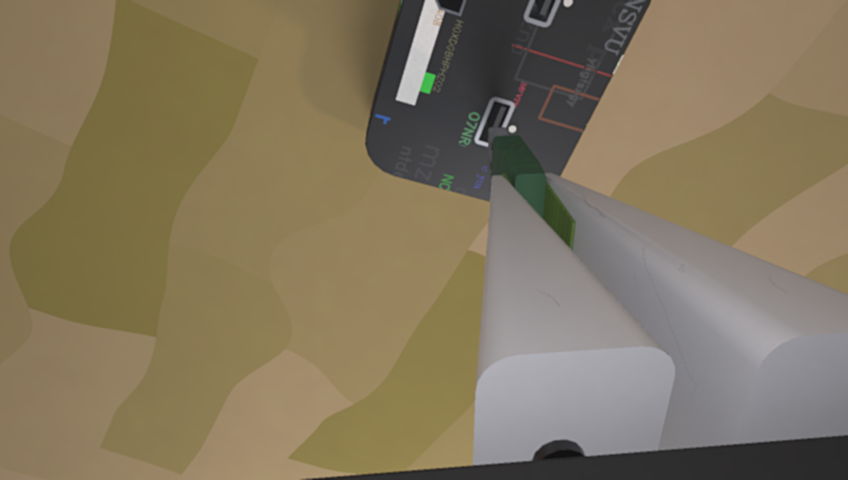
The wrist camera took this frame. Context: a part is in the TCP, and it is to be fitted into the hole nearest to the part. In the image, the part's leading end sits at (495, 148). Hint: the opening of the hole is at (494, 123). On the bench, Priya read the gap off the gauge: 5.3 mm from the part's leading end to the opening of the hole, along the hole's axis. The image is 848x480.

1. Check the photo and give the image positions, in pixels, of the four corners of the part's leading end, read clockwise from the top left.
(488, 127), (505, 126), (503, 169), (486, 170)
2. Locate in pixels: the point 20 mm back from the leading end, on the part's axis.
(512, 176)
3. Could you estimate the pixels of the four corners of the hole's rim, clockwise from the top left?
(494, 100), (511, 105), (494, 144), (478, 140)
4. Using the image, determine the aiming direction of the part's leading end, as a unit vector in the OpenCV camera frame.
[-0.09, -0.46, 0.88]
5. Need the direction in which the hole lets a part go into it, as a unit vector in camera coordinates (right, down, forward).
[0.02, -0.61, 0.79]
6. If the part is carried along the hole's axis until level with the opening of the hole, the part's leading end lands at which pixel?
(494, 139)
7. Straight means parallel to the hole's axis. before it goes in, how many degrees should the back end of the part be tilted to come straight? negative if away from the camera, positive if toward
-9°
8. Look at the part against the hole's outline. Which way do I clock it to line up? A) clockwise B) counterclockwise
A
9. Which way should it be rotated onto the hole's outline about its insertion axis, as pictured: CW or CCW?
CW
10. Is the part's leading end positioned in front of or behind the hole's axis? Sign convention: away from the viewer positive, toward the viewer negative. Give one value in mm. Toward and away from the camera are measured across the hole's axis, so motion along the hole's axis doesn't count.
5
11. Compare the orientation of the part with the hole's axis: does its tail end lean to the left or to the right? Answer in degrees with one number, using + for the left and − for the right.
-8
